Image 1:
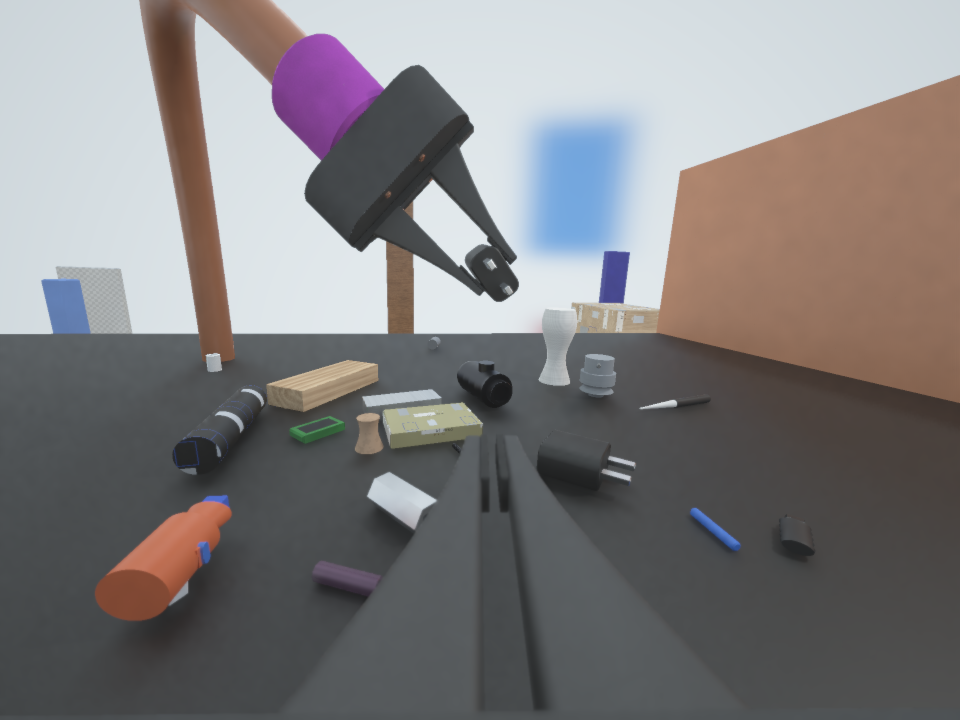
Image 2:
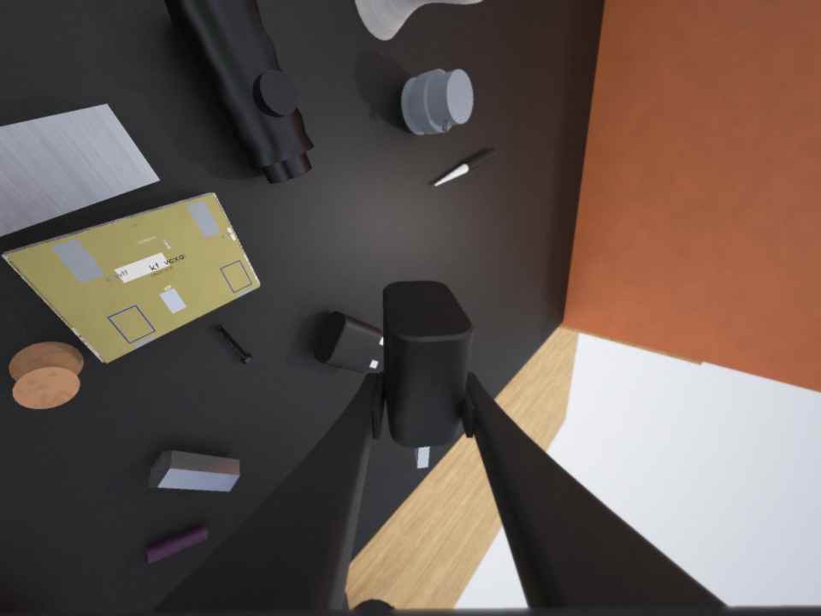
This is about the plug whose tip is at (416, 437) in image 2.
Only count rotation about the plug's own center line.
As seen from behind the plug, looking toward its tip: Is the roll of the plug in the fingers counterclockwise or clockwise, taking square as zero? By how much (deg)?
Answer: Counterclockwise, 8°
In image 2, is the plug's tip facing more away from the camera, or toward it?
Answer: Away
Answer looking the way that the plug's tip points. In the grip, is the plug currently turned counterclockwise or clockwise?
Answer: Counterclockwise
